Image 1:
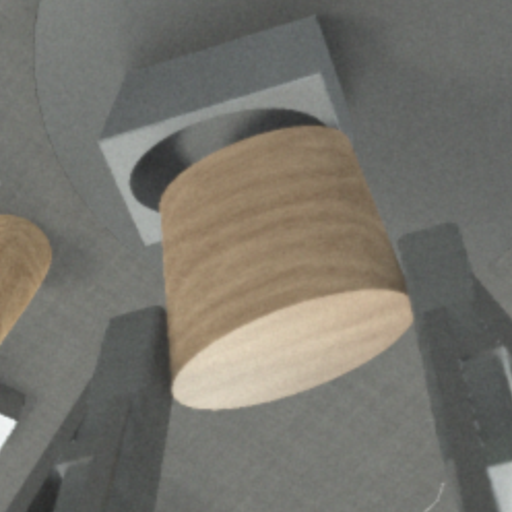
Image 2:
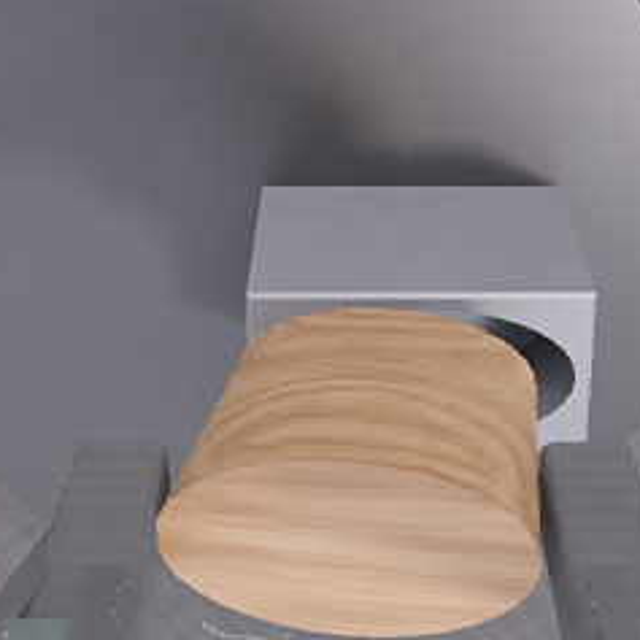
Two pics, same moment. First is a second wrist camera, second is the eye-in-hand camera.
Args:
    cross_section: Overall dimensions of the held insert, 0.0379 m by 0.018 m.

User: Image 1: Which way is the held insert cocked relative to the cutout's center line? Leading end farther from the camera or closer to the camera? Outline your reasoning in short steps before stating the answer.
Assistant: If it were straight, the held insert would be seen about 32° from end-on
It's seen about 40° from end-on
Its back end leans 40 - 32 = 8° farther from the camera, so its leading end points closer to the camera
=> closer
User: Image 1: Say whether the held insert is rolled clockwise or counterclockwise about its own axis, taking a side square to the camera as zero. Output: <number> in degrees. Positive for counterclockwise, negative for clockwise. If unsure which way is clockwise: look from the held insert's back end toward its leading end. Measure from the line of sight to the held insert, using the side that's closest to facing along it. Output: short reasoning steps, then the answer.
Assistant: Across its leading end, its midline runs from (163,211) to (347,141)
Square to the camera, that would run from (159,200) to (350,152)
So it's rolled about 9° counterclockwise
=> +9
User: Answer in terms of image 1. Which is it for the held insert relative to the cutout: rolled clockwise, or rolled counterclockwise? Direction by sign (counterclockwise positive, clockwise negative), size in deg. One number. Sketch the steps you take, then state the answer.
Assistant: Across its leading end, its midline runs from (163,211) to (347,141)
Matched to the cutout, that would run from (163,211) to (347,141)
So it's rolled about 0°
=> 0
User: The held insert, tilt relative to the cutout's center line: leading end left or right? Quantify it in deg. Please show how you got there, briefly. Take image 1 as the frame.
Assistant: Leading end at (255,176)
30 mm back along its center line: (283,299)
If it were straight, that would be at (248,281)
The difference has a component of 36.9 px right
At about 6.42 px/mm, that's 36.9 / 6.42 = 5.7 mm
Its back end leans asin(5.7 / 30) = 11° that way, so its leading end points left
=> left, 11 degrees
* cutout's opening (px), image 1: (229,163)
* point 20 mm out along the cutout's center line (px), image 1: (222,225)
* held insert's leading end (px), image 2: (385,376)
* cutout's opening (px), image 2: (420,378)
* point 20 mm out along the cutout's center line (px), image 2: (428,482)
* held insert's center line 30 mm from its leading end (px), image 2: (356,497)
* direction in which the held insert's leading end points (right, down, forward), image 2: [0.13, -0.12, 0.98]
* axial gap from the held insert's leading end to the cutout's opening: 3.1 mm
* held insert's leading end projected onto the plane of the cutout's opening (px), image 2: (385,362)
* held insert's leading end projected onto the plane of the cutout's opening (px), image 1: (256,167)
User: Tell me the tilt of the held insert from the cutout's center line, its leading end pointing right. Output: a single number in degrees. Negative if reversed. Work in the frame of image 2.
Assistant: +7
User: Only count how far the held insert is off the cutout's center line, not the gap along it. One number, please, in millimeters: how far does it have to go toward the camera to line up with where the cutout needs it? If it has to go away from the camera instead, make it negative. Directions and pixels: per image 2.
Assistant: -2.8 mm
